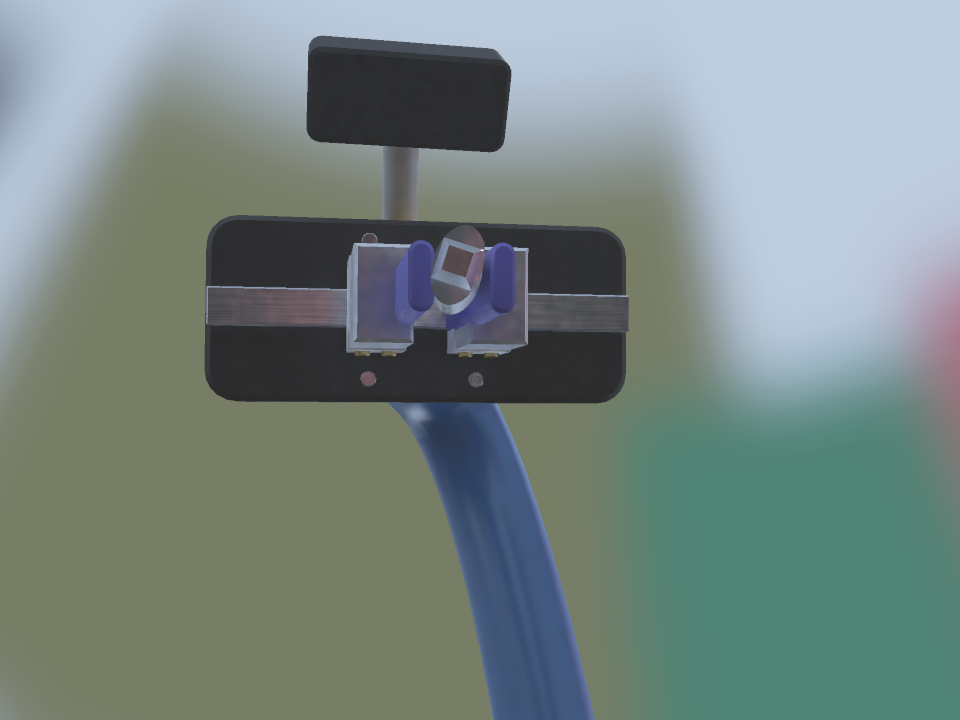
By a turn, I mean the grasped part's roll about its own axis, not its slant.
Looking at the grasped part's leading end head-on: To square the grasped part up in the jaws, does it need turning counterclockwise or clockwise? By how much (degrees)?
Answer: counterclockwise, 18°
